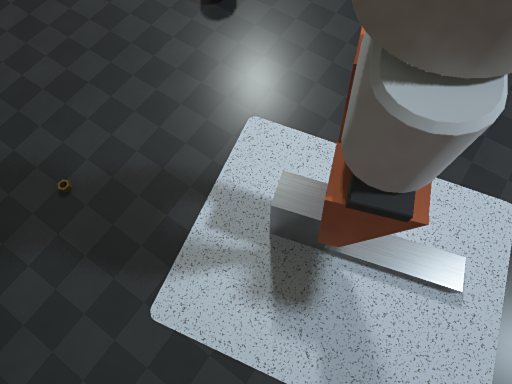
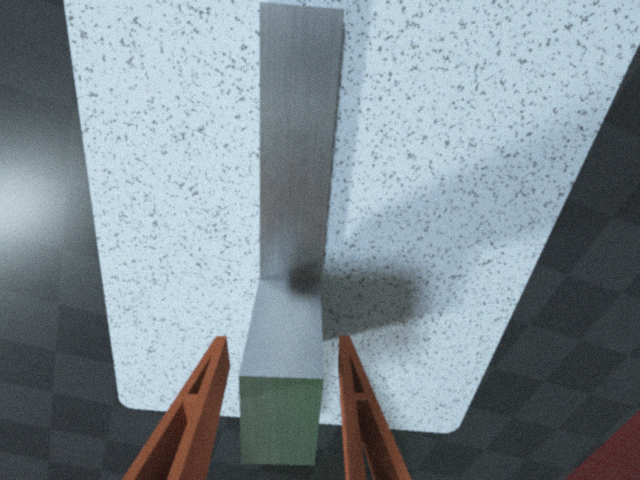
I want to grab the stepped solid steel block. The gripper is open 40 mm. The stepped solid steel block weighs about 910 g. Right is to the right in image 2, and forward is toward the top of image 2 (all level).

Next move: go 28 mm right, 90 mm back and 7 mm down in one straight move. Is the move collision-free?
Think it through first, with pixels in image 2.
Path of the gripper's tip: (283, 351) to (350, 478)
Height above the table: 51 mm to 45 mm
After 16 mm, a finger hits the stepped solid steel block at (240, 432).
Answer: No.
